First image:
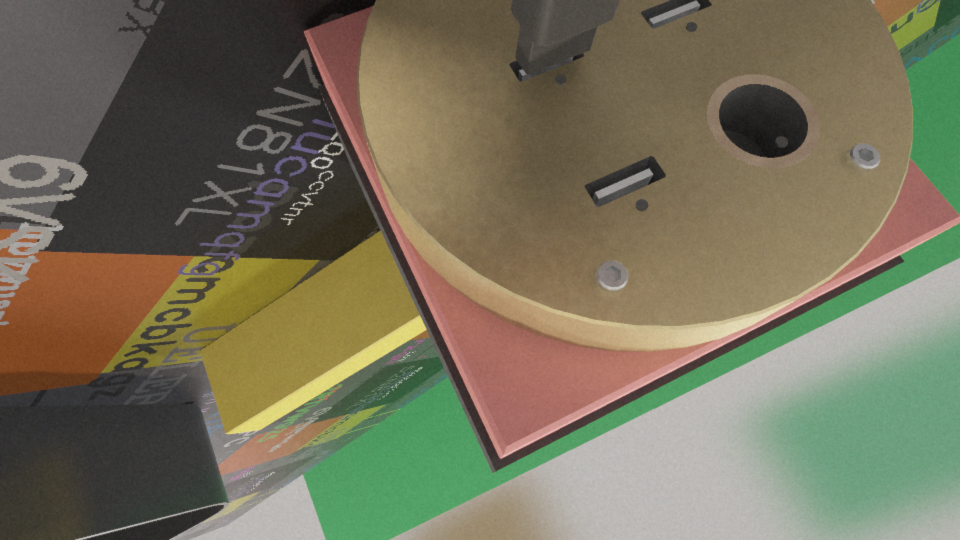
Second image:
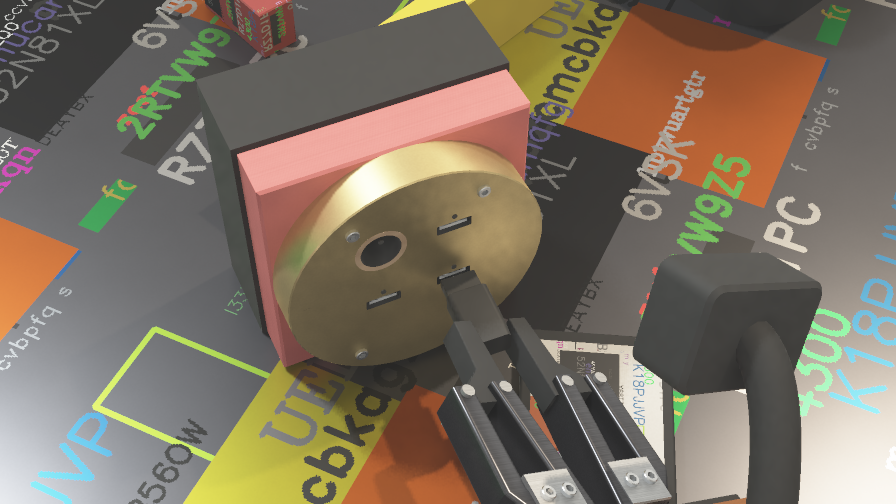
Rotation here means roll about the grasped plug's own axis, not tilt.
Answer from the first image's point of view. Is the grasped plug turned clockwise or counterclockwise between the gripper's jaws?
counterclockwise

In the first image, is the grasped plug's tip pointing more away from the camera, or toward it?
away
